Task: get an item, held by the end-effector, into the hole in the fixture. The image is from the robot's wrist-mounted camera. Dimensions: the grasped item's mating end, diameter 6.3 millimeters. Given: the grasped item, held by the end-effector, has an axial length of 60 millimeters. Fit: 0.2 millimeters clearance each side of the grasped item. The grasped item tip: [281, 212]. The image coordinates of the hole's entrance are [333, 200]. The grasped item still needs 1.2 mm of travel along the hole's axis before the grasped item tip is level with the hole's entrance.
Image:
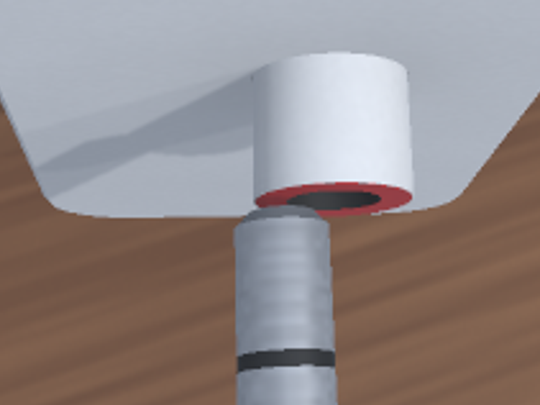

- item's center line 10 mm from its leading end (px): [286, 372]
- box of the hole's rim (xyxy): [286, 189, 381, 210]
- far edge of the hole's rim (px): [333, 209]
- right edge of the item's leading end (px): [313, 211]
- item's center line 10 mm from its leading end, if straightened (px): [283, 372]
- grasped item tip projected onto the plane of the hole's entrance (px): [281, 194]

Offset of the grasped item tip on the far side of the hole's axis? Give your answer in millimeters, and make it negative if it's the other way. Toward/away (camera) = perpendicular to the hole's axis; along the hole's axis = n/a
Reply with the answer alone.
-2.2

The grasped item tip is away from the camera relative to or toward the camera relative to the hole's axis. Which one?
toward

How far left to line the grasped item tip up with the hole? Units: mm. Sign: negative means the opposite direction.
-3.6

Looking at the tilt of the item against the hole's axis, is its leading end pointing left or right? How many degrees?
1 degree left
